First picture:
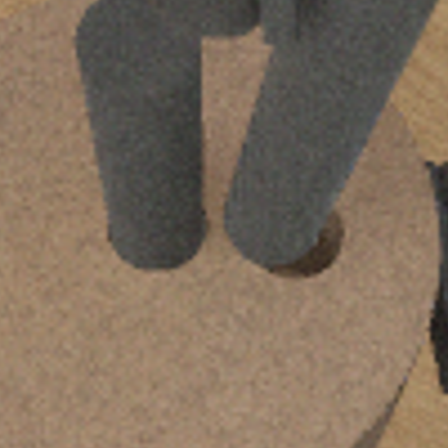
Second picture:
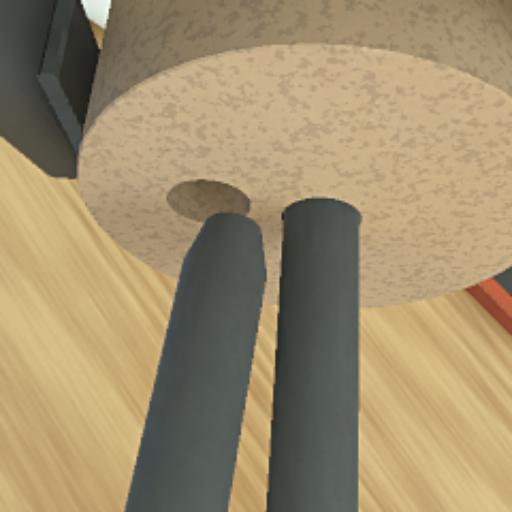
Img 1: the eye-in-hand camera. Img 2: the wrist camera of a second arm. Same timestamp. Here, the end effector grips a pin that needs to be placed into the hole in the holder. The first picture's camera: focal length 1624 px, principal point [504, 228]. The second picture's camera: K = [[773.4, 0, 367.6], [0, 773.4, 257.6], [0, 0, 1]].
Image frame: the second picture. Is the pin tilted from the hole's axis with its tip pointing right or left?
Right
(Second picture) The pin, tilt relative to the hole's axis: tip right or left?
Right
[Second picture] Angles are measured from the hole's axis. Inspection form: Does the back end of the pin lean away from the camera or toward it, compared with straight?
The back end leans 3° toward the camera.
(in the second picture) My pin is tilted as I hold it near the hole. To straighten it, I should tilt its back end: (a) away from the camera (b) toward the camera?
a
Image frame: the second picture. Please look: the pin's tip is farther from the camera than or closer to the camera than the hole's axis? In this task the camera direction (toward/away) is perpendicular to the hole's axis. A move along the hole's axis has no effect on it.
Closer
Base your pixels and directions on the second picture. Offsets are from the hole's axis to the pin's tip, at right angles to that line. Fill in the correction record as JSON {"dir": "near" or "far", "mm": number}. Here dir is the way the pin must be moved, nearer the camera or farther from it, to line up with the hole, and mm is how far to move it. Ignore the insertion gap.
{"dir": "far", "mm": 2}
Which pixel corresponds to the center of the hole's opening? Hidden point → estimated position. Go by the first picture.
[295, 233]
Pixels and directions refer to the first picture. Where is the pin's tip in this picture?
[266, 234]
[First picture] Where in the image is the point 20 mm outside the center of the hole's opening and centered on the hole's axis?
[304, 166]
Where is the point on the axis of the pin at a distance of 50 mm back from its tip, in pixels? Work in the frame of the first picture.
[338, 54]
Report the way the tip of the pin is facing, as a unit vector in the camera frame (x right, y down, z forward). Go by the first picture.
[-0.25, 0.29, 0.92]
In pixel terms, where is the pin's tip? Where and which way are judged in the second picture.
[233, 228]
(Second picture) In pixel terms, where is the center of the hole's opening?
[209, 202]
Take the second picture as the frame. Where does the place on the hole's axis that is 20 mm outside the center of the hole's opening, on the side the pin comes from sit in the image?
[193, 346]
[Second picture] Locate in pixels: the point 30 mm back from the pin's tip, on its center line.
[186, 463]
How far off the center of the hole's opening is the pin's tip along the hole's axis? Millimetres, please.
4 mm
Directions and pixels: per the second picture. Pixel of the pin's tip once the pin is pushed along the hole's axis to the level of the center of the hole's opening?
[236, 198]
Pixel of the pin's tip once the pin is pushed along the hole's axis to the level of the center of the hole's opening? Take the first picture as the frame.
[265, 247]
